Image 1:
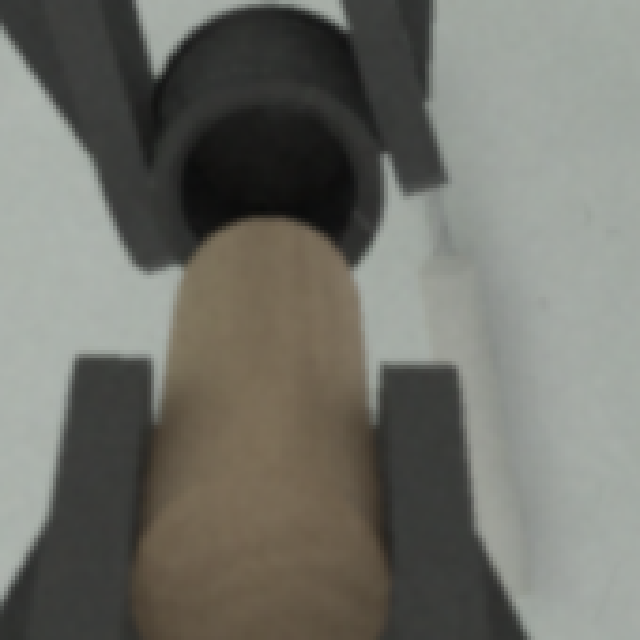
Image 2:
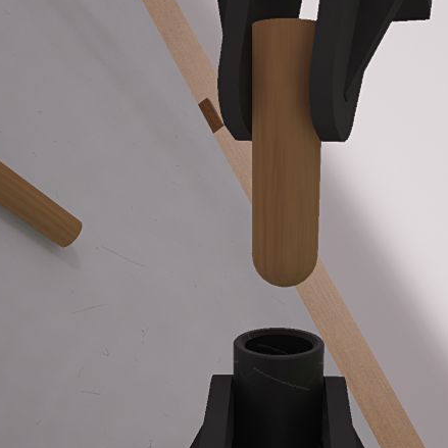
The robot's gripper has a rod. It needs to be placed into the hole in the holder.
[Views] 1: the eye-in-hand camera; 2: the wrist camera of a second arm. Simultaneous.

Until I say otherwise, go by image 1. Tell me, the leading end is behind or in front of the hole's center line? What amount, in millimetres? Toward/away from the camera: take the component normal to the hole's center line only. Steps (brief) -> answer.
Image 1: leading end at [268, 284], hole at [268, 194]
Image 2: leading end at [284, 285], hole at [278, 341]
Let g be the gap along the axis, d the offset away from image 1's camera, and s the offset to the right in image 1
s ≈ 0.2 mm
In image 1 it looks 7.4 mm out along the axis: 0.28 g + 0.96 d = 7.4
In image 2 it looks 12.7 mm out along the axis: 0.94 g + 0.32 d + 0.11 s = 12.7
Solving: g = 12.1 mm, d = 4.2 mm
Answer: 4.2 mm behind
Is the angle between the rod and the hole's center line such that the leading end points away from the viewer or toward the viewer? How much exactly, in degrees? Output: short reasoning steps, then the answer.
Leading end at [268, 284]
50 mm back along its center line: [261, 551]
If it were straight, that would be at [264, 555]
The difference has a component of 4.1 px toward the viewer
At about 15.36 px/mm, that's 4.1 / 15.36 = 0.3 mm
Its tail end leans asin(0.3 / 50) = 0° that way
Answer: 0°
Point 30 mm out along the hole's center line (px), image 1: [266, 310]
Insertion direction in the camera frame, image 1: [0.01, -0.23, 0.97]
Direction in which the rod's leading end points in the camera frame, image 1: [0.01, -0.23, 0.97]
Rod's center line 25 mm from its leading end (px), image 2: [286, 174]
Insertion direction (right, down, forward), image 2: [0.00, 0.97, 0.24]
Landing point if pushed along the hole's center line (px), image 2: [283, 335]
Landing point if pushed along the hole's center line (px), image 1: [269, 239]
